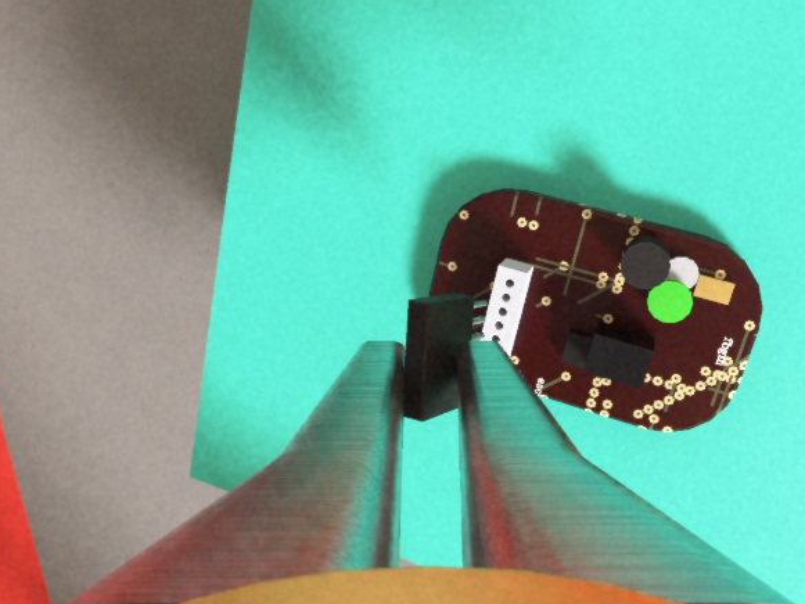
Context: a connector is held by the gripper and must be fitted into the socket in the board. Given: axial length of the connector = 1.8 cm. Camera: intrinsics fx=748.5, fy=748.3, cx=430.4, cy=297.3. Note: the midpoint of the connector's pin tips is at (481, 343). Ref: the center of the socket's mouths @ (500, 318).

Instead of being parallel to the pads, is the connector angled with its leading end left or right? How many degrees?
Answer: 33.8° right

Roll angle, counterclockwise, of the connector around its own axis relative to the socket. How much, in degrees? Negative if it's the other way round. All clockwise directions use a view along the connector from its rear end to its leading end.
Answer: 11.6

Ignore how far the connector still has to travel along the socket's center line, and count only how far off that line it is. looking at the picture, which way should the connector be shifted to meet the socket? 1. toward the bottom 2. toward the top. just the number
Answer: 2

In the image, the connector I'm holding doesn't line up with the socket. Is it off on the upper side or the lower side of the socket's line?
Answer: lower

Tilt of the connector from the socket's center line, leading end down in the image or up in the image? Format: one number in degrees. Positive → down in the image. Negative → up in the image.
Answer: 6.6

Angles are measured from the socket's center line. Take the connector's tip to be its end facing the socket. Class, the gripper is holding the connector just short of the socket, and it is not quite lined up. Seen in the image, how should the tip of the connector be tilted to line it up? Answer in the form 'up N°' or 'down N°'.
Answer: up 6.6°
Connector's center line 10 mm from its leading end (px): (446, 352)
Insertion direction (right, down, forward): [0.29, -0.22, 0.93]
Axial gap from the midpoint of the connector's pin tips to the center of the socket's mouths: 12.3 mm
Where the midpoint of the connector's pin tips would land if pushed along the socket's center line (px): (497, 323)
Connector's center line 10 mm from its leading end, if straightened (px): (465, 363)
